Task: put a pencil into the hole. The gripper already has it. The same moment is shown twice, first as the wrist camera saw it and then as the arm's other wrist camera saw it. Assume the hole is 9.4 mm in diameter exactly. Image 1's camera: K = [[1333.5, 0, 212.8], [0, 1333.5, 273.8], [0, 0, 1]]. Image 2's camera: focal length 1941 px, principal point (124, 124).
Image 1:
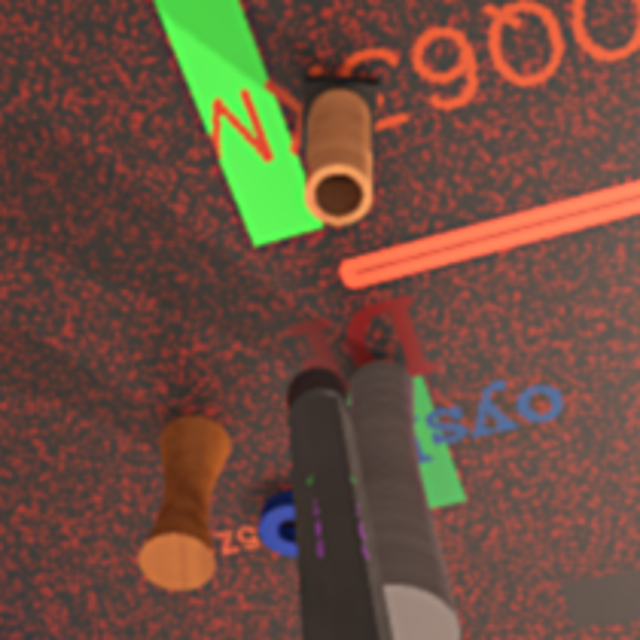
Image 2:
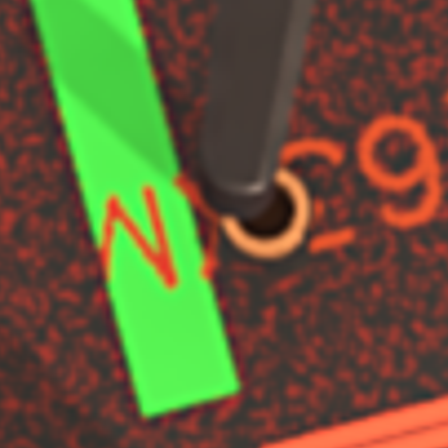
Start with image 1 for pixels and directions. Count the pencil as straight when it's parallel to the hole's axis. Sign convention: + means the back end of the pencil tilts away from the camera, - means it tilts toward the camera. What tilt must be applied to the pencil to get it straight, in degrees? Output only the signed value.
+16.9

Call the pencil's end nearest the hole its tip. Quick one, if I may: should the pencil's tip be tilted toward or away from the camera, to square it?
Toward

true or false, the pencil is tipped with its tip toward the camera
false

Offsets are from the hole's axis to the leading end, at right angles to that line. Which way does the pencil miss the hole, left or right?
left

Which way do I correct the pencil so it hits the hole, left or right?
right

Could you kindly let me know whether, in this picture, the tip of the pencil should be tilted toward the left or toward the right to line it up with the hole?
The tip should be tilted toward the right.

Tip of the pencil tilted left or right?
Left
